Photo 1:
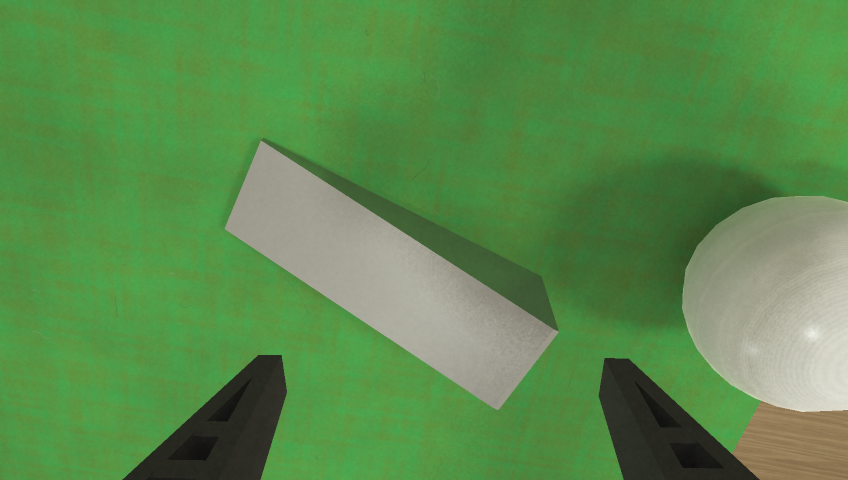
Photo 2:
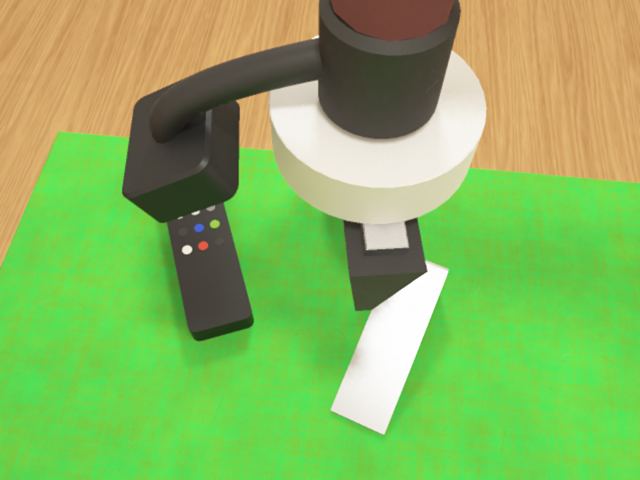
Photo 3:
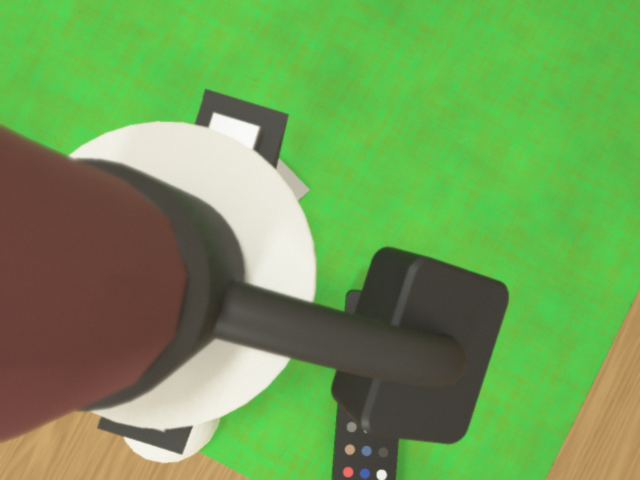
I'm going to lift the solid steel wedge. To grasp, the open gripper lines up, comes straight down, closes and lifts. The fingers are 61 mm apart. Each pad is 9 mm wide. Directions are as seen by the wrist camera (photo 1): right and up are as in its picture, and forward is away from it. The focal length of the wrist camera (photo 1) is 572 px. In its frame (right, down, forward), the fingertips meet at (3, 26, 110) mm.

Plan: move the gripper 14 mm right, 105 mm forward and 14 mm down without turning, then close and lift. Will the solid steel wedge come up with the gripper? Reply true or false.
false
